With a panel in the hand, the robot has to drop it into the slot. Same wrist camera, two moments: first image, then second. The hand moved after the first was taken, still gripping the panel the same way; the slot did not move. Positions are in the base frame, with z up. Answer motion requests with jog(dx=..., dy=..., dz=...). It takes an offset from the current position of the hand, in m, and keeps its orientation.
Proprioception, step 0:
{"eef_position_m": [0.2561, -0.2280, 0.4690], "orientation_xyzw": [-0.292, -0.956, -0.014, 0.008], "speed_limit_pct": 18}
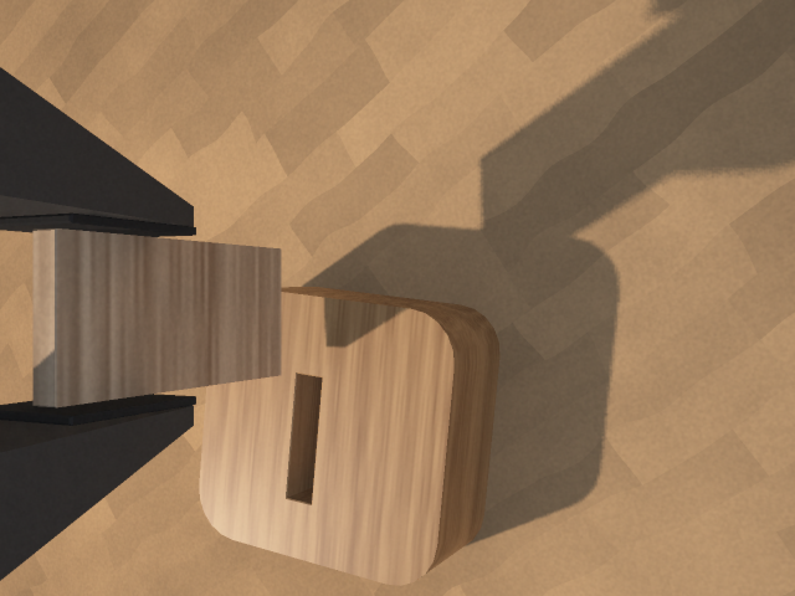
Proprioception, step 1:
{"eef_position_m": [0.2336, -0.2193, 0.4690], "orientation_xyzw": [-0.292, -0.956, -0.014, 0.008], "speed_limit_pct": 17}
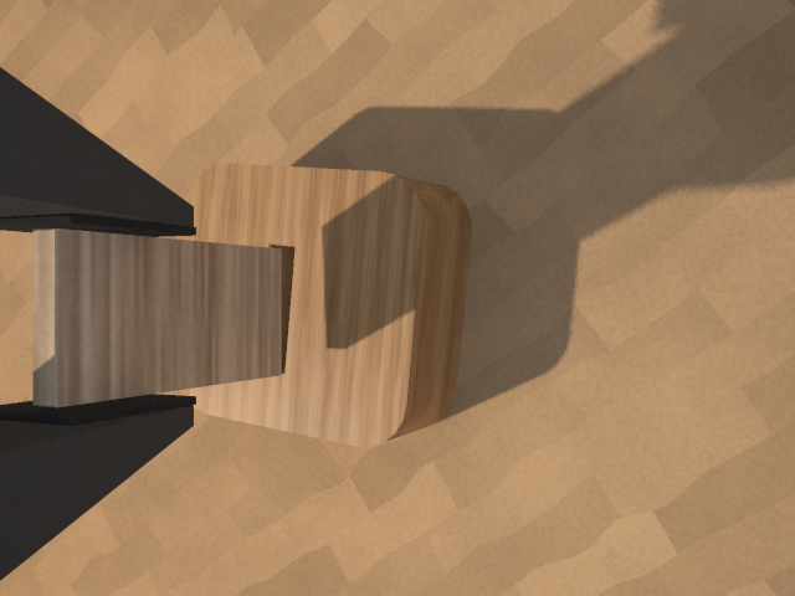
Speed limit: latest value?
17%
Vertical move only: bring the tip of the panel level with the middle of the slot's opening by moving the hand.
jog(dx=0.0000, dy=0.0000, dz=-0.0077)
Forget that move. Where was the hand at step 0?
[0.2561, -0.2280, 0.4690]
